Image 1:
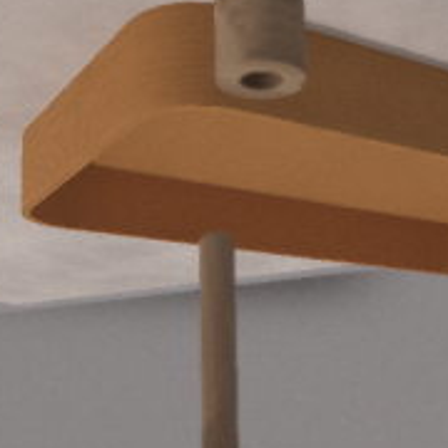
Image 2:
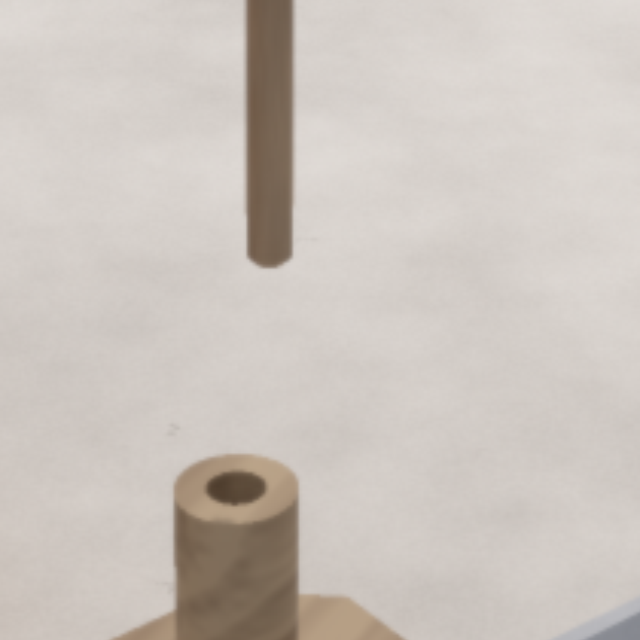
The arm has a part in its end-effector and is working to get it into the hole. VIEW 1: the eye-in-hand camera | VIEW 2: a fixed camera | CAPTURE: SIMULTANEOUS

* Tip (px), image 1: [216, 234]
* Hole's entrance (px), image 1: [261, 80]
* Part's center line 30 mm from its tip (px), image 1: [219, 423]
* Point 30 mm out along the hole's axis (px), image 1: [265, 253]
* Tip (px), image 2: [269, 261]
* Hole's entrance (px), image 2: [236, 487]
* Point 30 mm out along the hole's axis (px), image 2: [235, 274]
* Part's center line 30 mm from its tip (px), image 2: [269, 34]
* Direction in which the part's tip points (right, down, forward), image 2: [-0.07, 0.90, 0.43]
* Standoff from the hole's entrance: 28 mm
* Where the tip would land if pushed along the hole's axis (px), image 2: [269, 453]
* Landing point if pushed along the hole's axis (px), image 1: [214, 72]

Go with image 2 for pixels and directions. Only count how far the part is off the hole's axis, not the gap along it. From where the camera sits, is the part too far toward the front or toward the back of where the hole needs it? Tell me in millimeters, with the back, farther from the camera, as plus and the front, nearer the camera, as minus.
+8 mm

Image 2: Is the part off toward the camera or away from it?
away
